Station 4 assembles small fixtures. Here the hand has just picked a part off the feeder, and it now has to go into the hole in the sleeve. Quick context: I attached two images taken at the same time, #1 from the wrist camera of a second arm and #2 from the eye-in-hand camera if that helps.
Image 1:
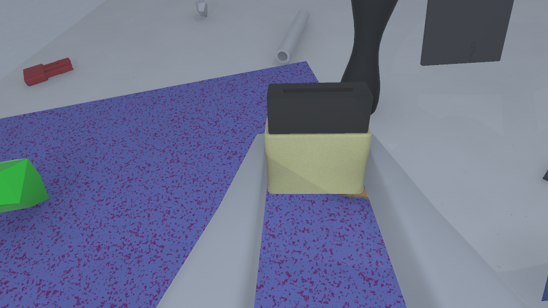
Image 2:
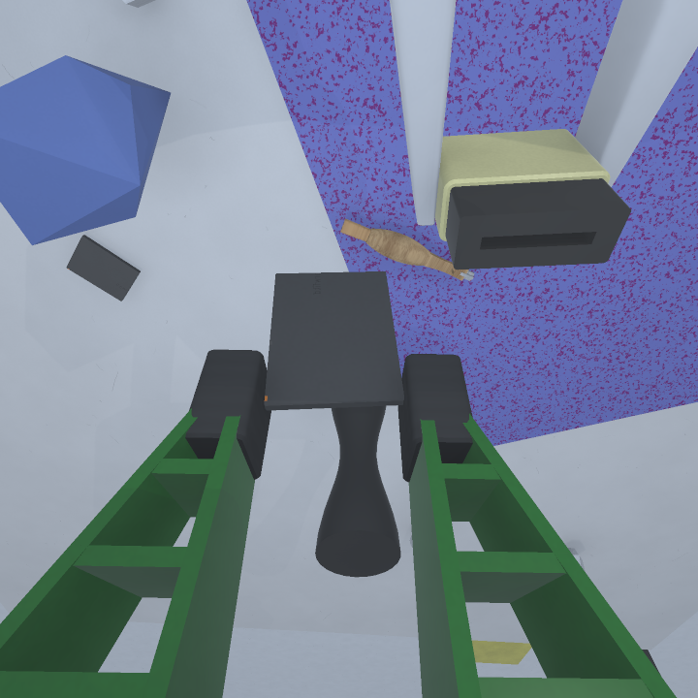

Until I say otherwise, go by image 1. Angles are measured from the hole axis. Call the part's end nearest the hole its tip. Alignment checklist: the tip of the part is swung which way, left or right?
right
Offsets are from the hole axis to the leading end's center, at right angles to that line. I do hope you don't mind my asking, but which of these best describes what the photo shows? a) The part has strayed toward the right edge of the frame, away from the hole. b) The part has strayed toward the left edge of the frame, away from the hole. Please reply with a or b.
a
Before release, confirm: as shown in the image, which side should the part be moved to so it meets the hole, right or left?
Left
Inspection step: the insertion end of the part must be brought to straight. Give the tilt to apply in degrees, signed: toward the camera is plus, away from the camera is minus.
-5°
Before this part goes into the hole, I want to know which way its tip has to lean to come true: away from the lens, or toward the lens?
Away from the lens
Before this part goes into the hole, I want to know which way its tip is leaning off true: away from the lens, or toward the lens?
Toward the lens
